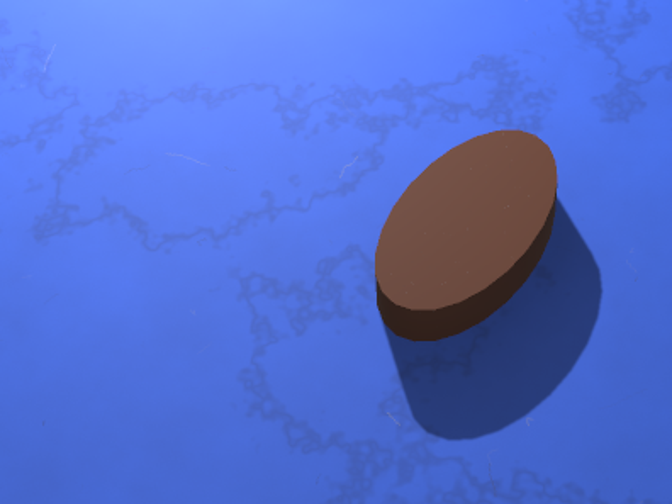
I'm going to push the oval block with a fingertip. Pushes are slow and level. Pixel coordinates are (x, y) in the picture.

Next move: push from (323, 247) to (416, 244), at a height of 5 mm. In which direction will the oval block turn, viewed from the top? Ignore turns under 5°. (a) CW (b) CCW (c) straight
c
